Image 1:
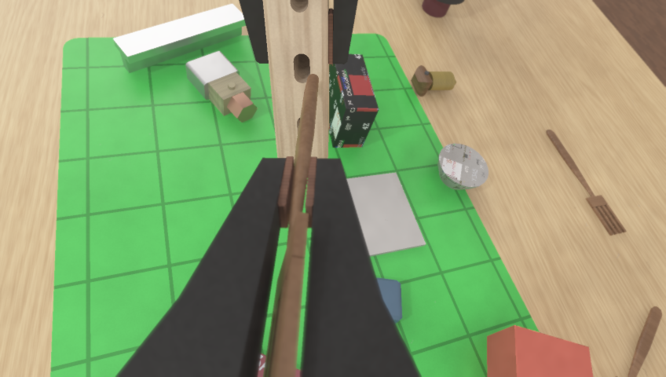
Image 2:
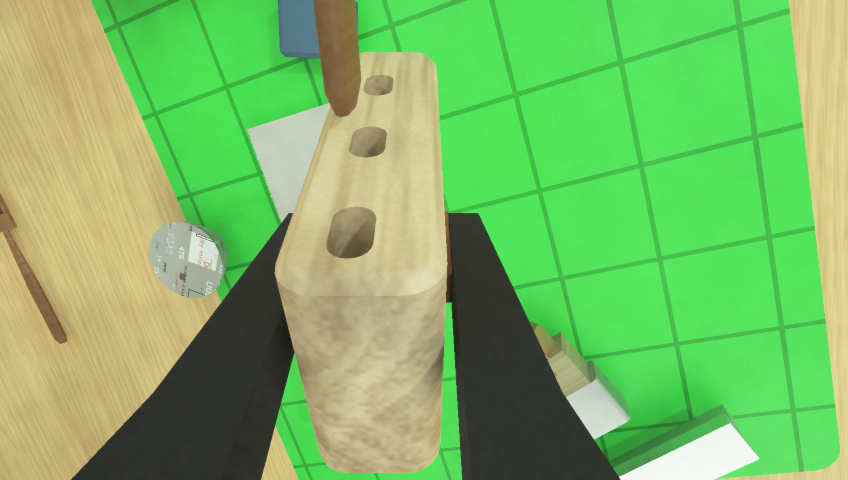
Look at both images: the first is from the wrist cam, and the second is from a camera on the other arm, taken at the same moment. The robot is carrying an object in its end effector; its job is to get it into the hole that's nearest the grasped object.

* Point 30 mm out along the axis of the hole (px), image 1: (294, 107)
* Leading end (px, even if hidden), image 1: (312, 81)
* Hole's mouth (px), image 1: (301, 68)
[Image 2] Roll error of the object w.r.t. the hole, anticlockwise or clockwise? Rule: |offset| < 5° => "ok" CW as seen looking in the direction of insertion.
Clockwise
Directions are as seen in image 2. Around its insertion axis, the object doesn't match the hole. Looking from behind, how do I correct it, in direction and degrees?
Counter-clockwise by 15°
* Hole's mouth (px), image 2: (368, 141)
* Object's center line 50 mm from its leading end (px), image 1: (302, 162)
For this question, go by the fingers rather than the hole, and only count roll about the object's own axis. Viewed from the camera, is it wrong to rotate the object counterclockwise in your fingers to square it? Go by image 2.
No
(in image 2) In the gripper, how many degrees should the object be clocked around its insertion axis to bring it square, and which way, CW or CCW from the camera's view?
15° CCW
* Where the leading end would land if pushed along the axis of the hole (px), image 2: (348, 132)
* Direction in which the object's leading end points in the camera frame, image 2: [0.00, 0.78, 0.62]
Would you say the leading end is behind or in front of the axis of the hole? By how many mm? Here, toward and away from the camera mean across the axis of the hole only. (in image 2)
Behind, 3 mm
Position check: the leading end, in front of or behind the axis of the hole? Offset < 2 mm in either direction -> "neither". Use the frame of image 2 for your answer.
Behind
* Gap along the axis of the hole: 4 mm
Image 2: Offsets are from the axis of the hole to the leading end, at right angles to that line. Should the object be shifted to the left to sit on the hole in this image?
No
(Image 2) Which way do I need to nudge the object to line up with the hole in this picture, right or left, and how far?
Right, 3 mm
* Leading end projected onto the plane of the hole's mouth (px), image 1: (312, 77)
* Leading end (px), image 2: (345, 109)
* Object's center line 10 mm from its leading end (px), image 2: (339, 45)
